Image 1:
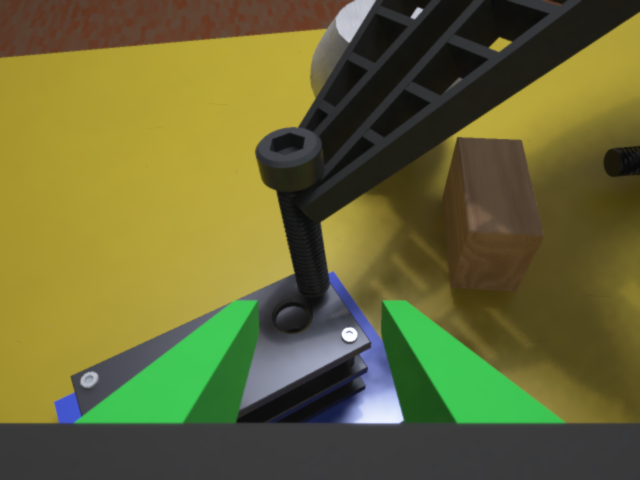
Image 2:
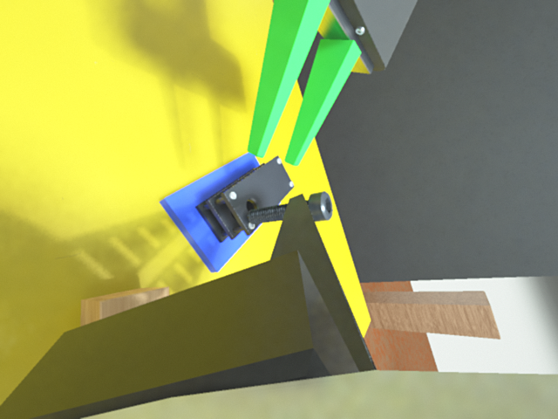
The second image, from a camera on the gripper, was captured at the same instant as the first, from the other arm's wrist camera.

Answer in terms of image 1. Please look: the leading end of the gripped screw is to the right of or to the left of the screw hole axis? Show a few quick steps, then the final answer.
Tip at [313, 285], screw hole at [292, 315]
Gap along the axis ≈ 4.8 mm
Pushed straight in, it lands at [314, 292]
Its miss has a component of 23.3 px to the right
Scale that way ≈ 2.79 px/mm
Offset = 23.3 / 2.79 = 8.4 mm
Answer: right
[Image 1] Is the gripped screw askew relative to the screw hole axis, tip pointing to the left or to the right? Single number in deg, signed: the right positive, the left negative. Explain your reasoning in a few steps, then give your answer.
Tip at [313, 285]
50 mm back along its center line: [293, 174]
If it were straight, that would be at [309, 187]
The difference has a component of 15.1 px to the left
At about 3.49 px/mm, that's 15.1 / 3.49 = 4.3 mm
Its back end leans asin(4.3 / 50) = 5° that way, so its tip points to the right
Answer: 5
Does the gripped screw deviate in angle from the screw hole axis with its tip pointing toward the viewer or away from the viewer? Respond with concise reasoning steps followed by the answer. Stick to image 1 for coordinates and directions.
Tip at [313, 285]
50 mm back along its center line: [293, 174]
If it were straight, that would be at [309, 187]
The difference has a component of 15.0 px away from the viewer
At about 2.49 px/mm, that's 15.0 / 2.49 = 6.0 mm
Its back end leans asin(6.0 / 50) = 7° that way, so its tip points toward the viewer
Answer: toward
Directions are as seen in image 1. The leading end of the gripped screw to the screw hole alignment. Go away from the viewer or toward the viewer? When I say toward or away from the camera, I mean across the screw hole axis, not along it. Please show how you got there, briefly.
Image 1: tip at [313, 285], screw hole at [292, 315]
Image 2: tip at [252, 216], screw hole at [252, 206]
Let g be the gap along the axis, d the offset away from image 1's camera, and s the offset to the right in image 1
s ≈ 8.3 mm
In image 1 it looks 9.7 mm out along the axis: 0.51 g + 0.86 d - 0.04 s = 9.7
In image 2 it looks -3.0 mm out along the axis: 0.74 g - 0.1 d - 0.67 s = -3.0
Solving: g = 4.7 mm, d = 8.9 mm
Answer: toward
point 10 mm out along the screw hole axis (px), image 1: [290, 300]
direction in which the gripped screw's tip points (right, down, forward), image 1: [0.11, 0.70, 0.70]
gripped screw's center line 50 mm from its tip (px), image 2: [312, 207]
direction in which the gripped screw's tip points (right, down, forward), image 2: [-0.83, 0.13, 0.55]
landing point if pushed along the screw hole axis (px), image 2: [248, 218]
